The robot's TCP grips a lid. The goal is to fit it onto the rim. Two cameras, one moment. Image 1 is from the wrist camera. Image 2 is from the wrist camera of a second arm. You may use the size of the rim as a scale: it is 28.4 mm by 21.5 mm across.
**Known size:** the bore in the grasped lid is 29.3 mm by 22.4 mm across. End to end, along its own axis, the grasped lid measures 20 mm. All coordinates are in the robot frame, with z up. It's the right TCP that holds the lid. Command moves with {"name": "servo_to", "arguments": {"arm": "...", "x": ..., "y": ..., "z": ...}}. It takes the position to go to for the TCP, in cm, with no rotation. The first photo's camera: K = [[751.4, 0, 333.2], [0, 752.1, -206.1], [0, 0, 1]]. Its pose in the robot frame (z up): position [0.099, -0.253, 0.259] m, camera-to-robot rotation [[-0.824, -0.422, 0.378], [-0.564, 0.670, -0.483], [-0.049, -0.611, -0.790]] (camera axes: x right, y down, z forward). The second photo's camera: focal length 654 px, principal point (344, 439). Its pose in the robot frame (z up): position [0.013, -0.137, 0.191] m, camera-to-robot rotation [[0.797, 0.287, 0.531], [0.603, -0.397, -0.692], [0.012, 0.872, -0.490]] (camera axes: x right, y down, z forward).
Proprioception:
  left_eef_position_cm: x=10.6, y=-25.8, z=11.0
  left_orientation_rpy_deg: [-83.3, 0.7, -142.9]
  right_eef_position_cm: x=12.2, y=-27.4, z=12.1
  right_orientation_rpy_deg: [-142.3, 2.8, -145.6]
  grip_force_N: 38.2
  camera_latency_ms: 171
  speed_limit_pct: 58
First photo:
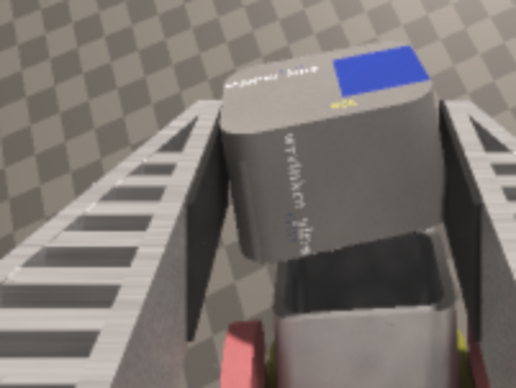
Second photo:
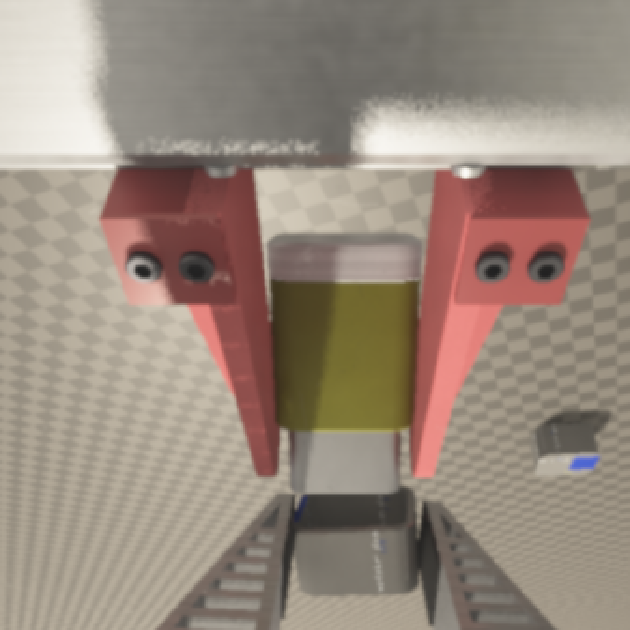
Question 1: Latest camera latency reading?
171 ms
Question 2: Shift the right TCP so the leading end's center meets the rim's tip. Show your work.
Now at x=12.2, y=-27.4, z=12.1
Move by x=-0.8, y=0.6, z=-0.5
x: 12.2 - 0.8 = 11.4
y: -27.4 + 0.6 = -26.8
z: 12.1 - 0.5 = 11.6
Answer: {"name": "servo_to", "arguments": {"arm": "right", "x": 11.4, "y": -26.8, "z": 11.6}}
